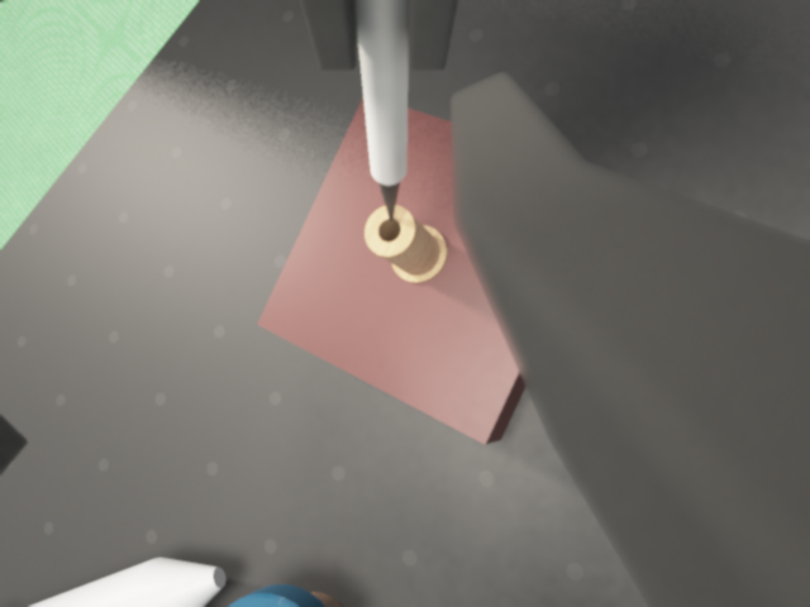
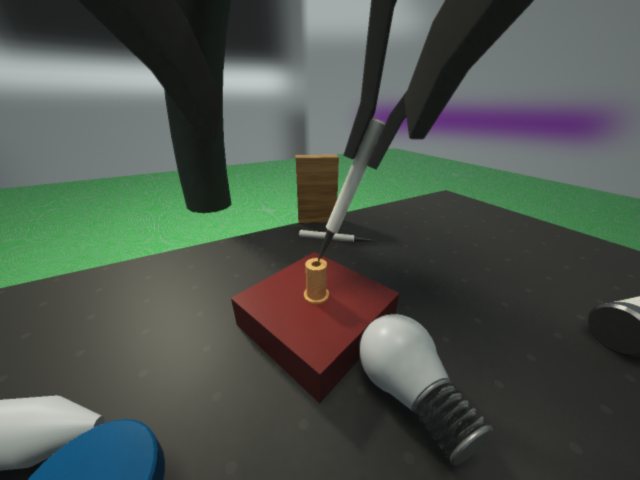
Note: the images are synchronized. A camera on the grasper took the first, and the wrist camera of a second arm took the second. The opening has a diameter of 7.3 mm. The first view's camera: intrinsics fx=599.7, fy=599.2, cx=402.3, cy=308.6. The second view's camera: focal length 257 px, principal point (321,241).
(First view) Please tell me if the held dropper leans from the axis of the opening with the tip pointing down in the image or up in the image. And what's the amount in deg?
8° down
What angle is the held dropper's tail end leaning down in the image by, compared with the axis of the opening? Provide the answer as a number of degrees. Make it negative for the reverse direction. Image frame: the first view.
-8
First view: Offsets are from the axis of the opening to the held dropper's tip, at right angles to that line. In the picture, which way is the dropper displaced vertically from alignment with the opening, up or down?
Up
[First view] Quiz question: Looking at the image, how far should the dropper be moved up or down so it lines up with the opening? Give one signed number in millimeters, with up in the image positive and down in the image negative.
-3.3 mm
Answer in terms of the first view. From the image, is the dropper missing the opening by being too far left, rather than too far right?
No
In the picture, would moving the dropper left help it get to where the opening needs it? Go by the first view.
Yes
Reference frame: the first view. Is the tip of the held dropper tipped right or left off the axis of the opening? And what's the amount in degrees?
19° left
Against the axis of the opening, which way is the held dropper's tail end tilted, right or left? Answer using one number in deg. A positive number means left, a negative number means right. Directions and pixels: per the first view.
-19
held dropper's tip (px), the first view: (391,218)
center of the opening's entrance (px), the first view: (389,230)
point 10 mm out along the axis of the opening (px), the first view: (376,220)
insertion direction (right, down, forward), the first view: [0.33, 0.16, 0.93]
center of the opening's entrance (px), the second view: (316,263)
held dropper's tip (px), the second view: (318,261)
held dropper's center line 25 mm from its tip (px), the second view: (330,231)
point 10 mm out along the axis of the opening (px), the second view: (316,252)
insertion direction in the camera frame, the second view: [0.00, 0.88, 0.48]
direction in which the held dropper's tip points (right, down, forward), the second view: [-0.35, 0.84, 0.41]
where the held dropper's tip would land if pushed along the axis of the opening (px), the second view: (318,261)
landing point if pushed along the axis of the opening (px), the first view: (391,219)
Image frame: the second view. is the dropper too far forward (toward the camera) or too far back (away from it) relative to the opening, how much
too far back, 3.0 mm
